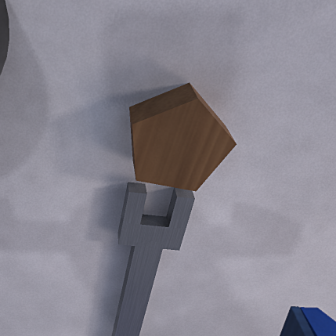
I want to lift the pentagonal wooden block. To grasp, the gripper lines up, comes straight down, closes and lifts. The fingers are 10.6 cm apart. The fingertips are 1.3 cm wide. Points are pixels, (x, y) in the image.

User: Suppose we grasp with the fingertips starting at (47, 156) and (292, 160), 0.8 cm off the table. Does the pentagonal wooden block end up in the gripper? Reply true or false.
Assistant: true
